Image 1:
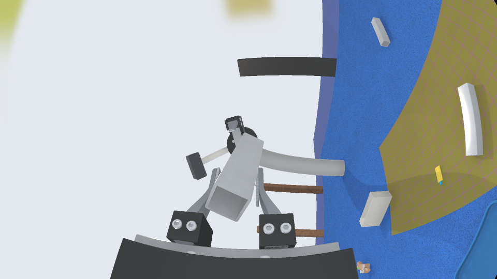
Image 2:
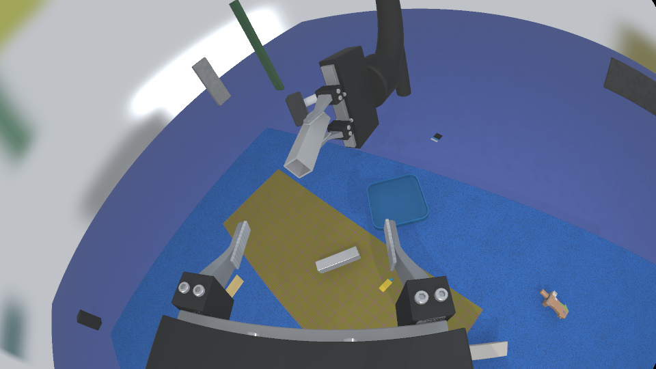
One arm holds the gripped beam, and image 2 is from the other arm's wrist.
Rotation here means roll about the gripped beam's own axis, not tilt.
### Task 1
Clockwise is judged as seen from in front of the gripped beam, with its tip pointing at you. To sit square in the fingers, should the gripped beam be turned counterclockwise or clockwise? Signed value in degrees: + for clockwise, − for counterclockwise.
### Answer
+27

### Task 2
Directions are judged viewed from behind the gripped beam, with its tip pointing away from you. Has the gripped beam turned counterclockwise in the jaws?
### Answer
No
